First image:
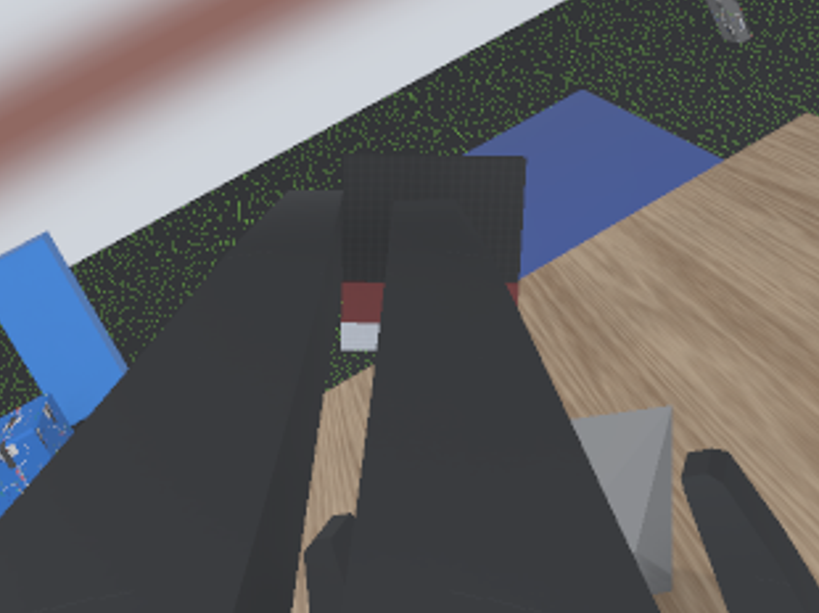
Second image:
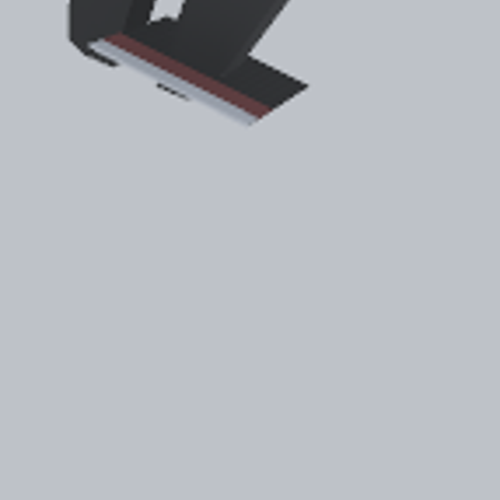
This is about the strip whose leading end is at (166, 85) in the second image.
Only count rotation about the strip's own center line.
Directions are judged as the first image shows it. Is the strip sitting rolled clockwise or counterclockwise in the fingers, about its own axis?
counterclockwise
